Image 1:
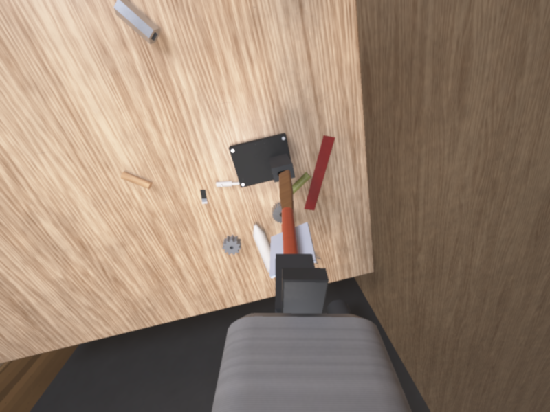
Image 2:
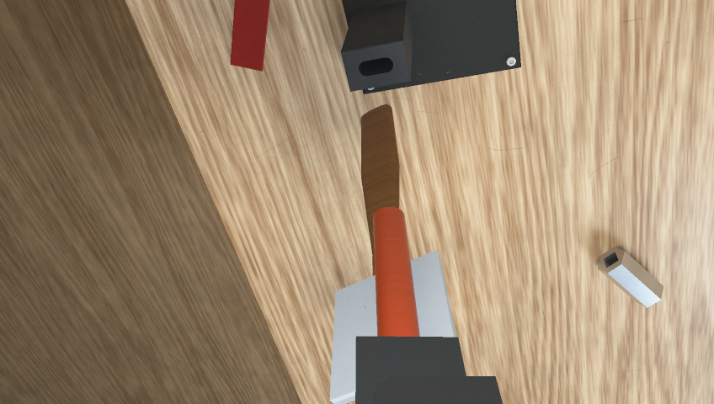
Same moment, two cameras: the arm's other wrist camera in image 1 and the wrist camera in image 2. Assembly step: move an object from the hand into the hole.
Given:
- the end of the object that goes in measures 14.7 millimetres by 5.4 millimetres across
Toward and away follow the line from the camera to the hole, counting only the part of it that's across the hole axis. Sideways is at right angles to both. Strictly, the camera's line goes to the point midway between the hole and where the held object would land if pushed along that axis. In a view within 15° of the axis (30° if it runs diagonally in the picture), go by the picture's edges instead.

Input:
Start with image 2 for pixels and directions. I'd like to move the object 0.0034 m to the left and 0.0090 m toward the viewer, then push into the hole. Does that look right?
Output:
No. Tilt the object's back end 4° to the left and 5° away from the viewer, pivoting on its leading end. Roll it 15° clockwise, as seen from its back end. Then make that move, and guide it straight in.
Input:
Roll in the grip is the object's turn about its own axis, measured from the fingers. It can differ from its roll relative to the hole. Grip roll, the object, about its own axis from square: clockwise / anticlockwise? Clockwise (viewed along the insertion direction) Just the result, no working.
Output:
anticlockwise
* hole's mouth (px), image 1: [283, 173]
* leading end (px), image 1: [284, 172]
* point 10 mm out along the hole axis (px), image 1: [284, 175]
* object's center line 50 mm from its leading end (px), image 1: [285, 189]
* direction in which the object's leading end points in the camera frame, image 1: [0.01, -0.49, 0.87]
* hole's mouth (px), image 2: [375, 66]
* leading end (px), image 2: [376, 111]
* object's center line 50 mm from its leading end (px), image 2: [379, 159]
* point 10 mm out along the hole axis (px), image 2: [374, 74]
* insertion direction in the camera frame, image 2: [0.09, -0.55, 0.83]
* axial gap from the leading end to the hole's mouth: 0.0294 m
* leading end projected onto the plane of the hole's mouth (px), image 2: [380, 85]
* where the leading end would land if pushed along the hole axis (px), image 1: [281, 166]
